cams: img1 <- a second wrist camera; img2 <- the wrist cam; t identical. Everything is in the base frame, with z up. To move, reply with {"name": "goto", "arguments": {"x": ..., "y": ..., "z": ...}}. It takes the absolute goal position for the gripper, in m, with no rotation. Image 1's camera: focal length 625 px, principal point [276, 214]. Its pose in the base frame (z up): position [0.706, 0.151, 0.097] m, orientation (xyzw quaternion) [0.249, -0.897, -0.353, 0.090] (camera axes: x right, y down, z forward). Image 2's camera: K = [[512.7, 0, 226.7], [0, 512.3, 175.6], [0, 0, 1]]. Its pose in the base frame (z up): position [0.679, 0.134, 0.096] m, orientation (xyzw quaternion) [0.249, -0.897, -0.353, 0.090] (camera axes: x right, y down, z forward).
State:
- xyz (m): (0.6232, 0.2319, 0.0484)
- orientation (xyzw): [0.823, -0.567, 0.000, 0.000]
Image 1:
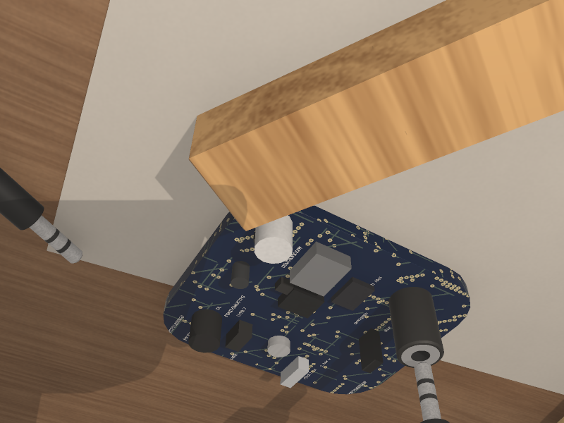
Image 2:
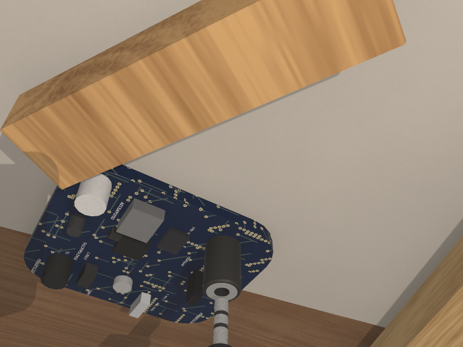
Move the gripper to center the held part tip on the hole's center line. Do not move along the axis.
{"name": "goto", "arguments": {"x": 0.6232, "y": 0.2319, "z": 0.0484}}
